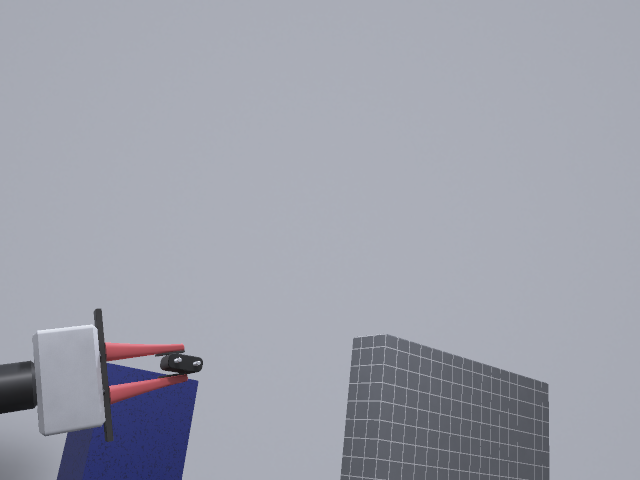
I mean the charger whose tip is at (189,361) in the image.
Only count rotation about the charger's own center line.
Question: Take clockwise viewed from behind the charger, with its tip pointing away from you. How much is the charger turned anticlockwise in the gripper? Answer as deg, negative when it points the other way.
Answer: 17
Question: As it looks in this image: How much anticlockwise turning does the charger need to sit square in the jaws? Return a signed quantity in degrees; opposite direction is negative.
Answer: 17
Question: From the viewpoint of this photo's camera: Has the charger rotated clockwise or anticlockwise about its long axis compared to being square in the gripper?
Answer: clockwise
